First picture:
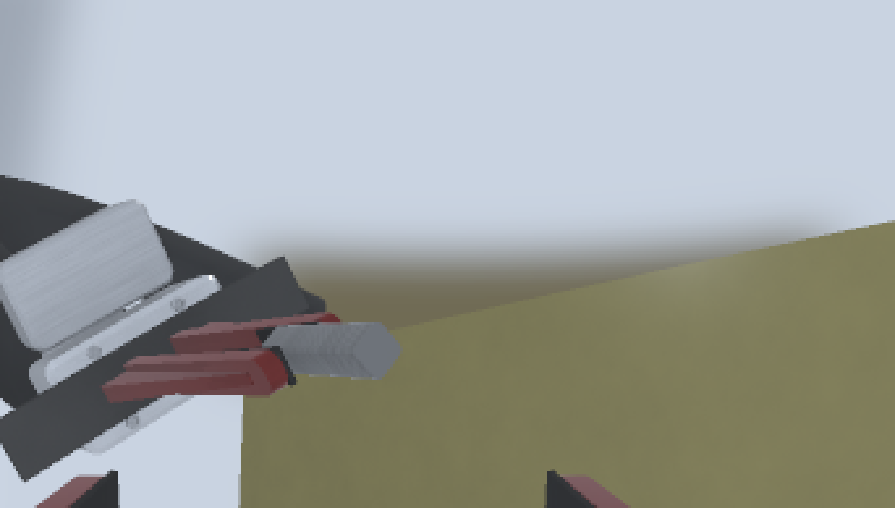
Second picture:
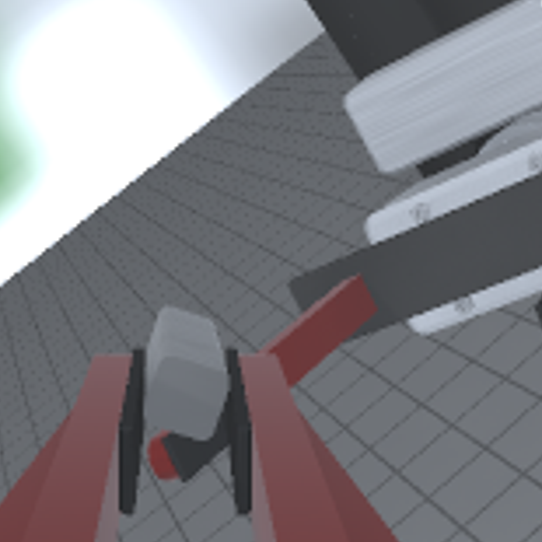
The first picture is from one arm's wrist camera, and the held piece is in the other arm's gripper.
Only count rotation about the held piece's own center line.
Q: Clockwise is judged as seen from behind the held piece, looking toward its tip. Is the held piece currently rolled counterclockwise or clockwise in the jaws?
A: Clockwise
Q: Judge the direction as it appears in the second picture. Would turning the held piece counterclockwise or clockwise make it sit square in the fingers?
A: Counterclockwise
